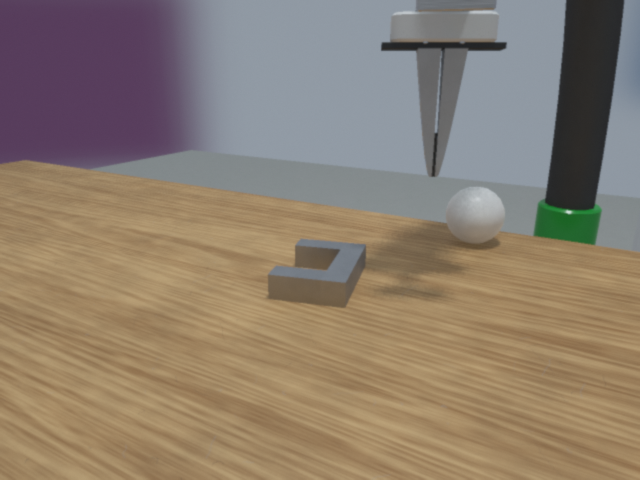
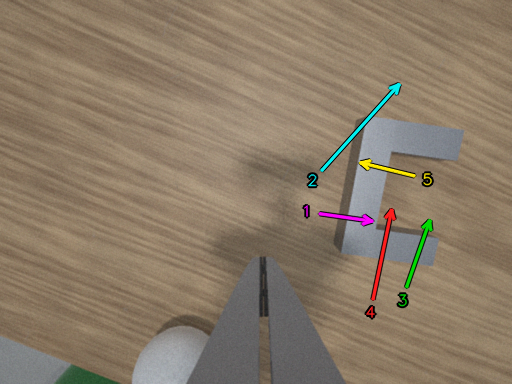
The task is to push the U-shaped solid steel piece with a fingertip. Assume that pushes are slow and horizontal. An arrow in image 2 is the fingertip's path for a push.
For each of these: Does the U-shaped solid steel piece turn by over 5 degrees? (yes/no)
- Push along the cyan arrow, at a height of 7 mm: yes
